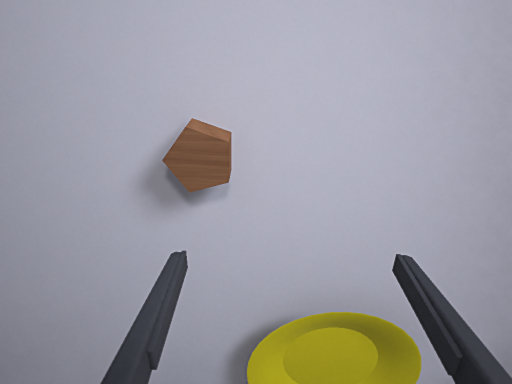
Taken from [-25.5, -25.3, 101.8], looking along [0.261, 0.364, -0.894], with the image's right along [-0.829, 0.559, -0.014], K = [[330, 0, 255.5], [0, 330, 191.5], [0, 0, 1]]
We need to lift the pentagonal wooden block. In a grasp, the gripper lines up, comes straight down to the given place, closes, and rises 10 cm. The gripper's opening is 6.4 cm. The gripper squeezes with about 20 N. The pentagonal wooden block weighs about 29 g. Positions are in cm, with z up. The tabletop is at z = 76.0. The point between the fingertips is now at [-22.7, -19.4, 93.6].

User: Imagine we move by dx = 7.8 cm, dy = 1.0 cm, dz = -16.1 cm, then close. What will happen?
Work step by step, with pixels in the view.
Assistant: Open fingertips: [161, 185] and [238, 186]
Their height above the table: 1.5 cm
Way in: clear.
The fingers overlap it by 1.1 cm from their tips.
They only catch its edge, so the first finger pushes it aside.
Answer: A finger catches its edge, and pushes it aside.

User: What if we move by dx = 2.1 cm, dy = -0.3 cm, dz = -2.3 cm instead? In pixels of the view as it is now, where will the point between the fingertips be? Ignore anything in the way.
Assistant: [236, 241]

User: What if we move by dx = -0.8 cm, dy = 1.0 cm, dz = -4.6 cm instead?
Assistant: [307, 200]
